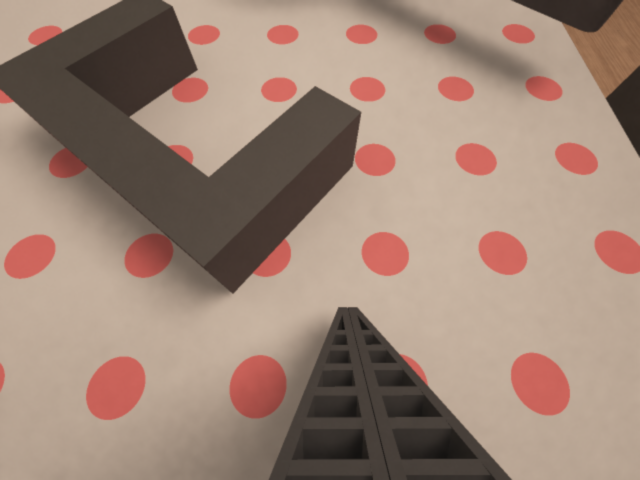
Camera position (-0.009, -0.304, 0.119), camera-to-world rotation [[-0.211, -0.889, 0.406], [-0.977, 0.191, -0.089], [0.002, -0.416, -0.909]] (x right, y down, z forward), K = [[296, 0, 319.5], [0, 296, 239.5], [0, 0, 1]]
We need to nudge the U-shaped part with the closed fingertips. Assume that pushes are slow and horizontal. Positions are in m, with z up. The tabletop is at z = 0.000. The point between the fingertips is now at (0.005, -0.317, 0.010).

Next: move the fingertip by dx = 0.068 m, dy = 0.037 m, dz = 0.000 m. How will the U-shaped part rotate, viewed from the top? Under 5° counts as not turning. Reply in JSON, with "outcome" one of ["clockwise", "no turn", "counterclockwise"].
{"outcome": "no turn"}
